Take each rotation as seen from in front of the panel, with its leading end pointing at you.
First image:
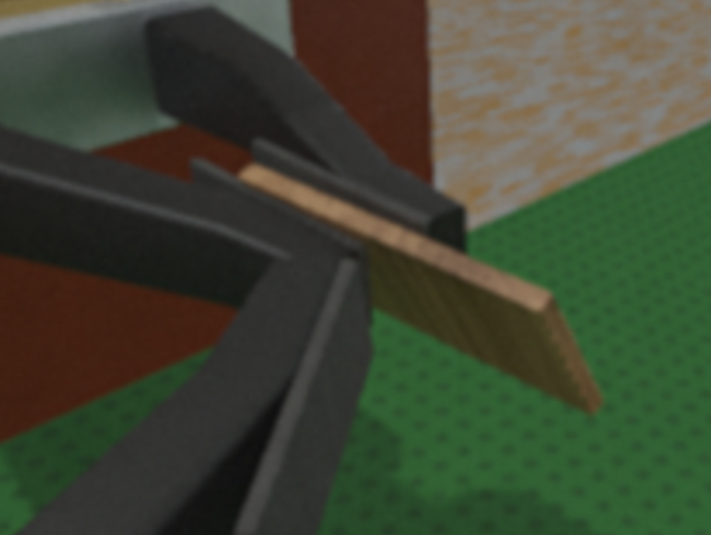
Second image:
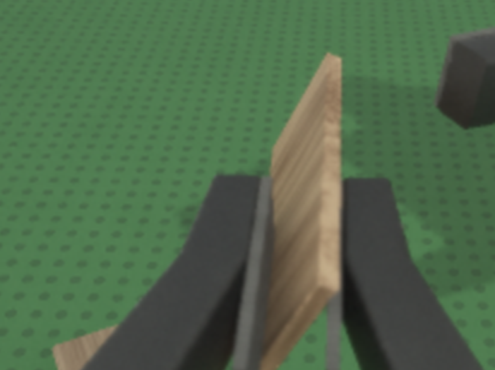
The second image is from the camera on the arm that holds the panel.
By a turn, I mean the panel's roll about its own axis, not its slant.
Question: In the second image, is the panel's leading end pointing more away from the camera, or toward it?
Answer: Away

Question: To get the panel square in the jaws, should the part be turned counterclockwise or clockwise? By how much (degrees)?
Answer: Clockwise, 27 degrees

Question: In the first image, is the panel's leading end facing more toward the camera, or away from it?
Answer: Toward
